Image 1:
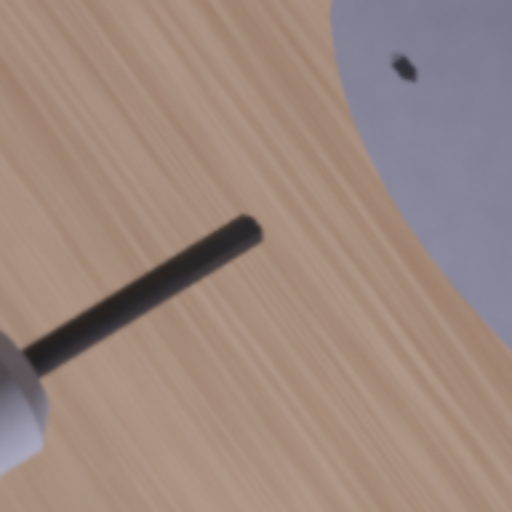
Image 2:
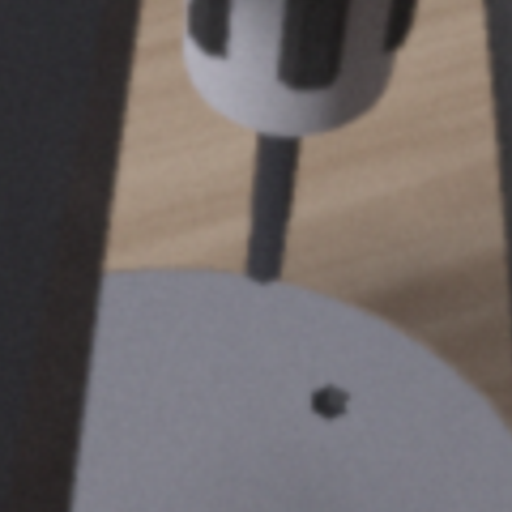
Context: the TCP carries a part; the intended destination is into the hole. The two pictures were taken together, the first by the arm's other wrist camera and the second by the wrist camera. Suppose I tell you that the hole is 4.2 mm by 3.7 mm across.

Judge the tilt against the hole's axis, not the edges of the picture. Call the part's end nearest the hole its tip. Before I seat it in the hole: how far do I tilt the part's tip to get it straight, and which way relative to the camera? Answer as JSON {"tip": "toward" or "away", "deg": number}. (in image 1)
{"tip": "toward", "deg": 3}
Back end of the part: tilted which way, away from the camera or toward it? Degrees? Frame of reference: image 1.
Toward the camera, 3°
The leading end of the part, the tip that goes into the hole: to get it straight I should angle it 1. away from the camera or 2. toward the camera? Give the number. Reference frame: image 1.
2
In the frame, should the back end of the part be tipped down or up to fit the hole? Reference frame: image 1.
down
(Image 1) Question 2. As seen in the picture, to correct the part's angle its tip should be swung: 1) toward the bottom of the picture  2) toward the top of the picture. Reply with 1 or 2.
2
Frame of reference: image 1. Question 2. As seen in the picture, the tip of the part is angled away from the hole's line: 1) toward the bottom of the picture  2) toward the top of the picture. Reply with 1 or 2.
1
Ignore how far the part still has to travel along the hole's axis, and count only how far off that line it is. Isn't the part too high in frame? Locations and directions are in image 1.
No
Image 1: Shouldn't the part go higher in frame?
Yes
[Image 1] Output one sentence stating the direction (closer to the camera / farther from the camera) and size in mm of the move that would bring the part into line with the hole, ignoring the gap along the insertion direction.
Move it 4.6 mm closer to the camera.
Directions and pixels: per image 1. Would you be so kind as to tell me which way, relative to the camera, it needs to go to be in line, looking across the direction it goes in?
Toward the camera
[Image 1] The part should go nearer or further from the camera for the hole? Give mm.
Nearer, 4.6 mm.
